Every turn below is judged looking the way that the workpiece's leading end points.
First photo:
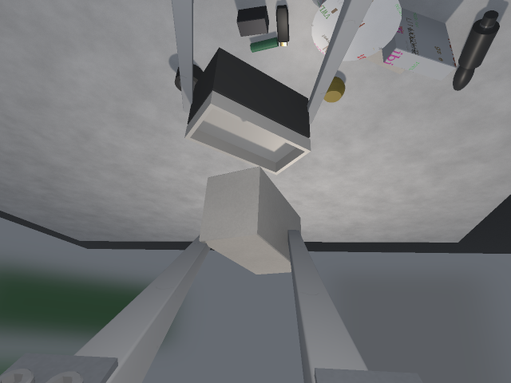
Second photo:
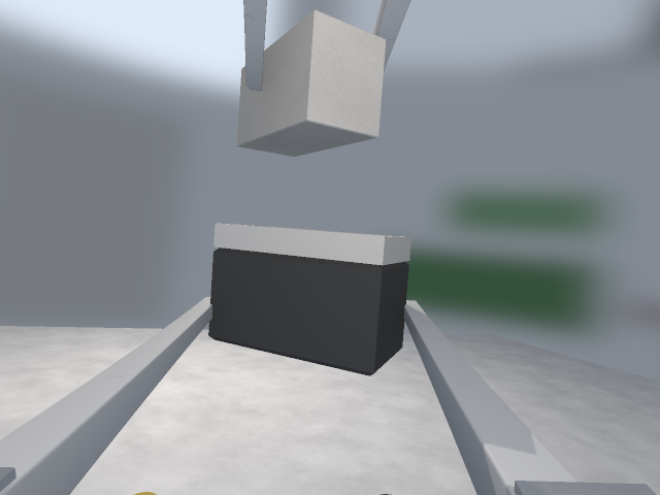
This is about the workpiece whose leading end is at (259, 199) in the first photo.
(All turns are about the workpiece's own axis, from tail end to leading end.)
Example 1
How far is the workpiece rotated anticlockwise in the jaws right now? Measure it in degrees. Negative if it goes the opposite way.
22
